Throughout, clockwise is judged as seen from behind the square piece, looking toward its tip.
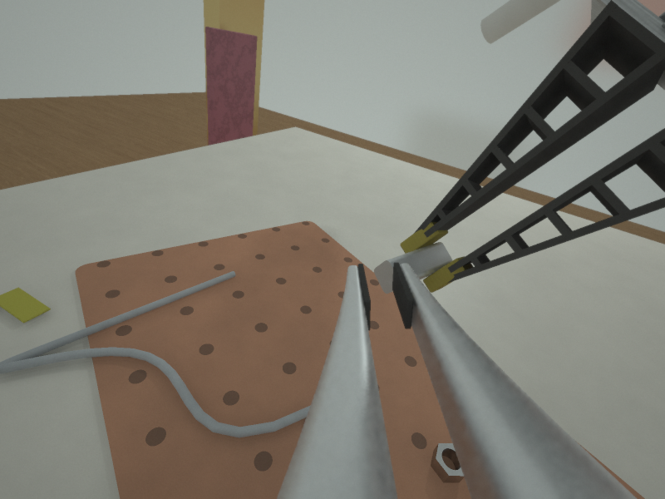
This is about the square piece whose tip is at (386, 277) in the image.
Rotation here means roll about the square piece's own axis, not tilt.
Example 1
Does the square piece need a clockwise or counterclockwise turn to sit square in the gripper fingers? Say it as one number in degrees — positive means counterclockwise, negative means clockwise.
-5
